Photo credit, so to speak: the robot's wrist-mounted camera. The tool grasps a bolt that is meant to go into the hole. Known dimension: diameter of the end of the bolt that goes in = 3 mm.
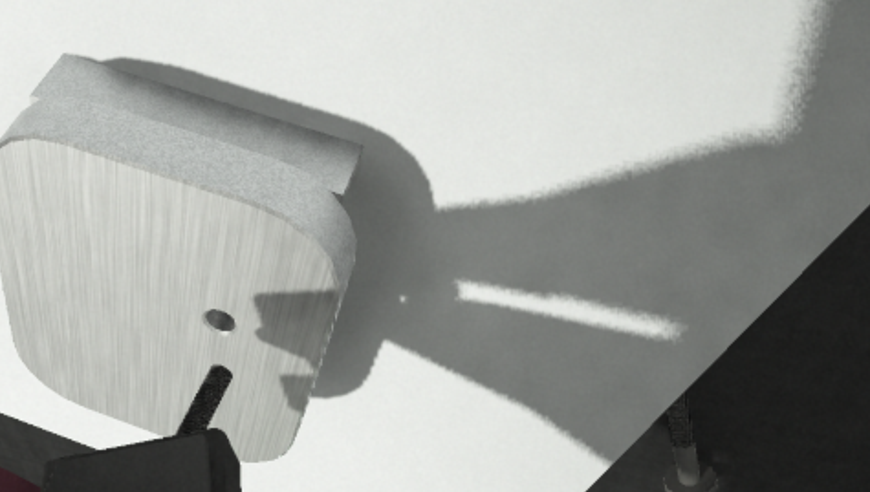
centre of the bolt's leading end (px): [221, 371]
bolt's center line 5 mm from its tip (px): [204, 404]
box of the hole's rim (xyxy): [205, 311, 234, 333]
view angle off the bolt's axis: 60°
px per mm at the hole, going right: 8.1
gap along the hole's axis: 0.7 cm
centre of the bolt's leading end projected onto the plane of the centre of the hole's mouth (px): [242, 327]

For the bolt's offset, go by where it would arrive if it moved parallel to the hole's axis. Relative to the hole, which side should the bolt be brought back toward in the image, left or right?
Left

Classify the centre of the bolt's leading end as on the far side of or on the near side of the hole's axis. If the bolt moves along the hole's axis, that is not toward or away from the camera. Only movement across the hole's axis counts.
near side

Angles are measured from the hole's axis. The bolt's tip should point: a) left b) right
a

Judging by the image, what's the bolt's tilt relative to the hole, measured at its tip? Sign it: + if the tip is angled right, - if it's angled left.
2°

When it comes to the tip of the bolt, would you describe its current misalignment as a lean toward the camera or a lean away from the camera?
Toward
